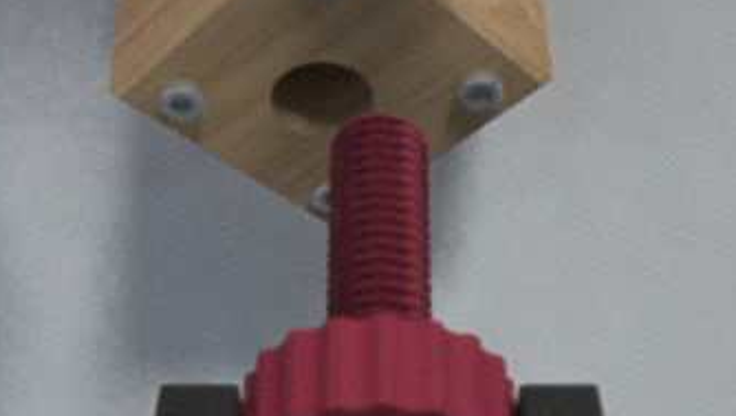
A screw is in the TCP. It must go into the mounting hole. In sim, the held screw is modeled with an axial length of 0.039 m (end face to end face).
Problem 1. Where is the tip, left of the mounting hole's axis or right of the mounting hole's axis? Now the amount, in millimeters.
5.7 mm right
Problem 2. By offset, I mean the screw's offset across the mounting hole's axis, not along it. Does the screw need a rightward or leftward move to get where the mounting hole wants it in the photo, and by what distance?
Leftward, 5.7 mm
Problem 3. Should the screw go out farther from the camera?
Yes
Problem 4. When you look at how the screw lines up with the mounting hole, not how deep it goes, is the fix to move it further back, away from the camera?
Yes
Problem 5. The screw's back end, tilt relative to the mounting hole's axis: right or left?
left
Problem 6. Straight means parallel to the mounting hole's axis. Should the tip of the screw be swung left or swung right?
It should be swung left.
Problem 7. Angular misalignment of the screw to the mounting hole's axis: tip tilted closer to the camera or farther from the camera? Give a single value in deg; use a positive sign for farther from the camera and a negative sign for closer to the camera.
1
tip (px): [378, 145]
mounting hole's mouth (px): [322, 101]
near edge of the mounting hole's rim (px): [320, 62]
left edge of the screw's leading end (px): [331, 145]
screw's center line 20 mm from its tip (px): [378, 305]
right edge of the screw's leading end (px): [426, 145]
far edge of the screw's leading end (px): [379, 178]
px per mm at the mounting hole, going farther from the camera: 6.9
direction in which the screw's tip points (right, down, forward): [0.00, -0.86, 0.52]
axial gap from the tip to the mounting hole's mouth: 7.8 mm
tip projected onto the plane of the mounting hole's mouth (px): [376, 89]
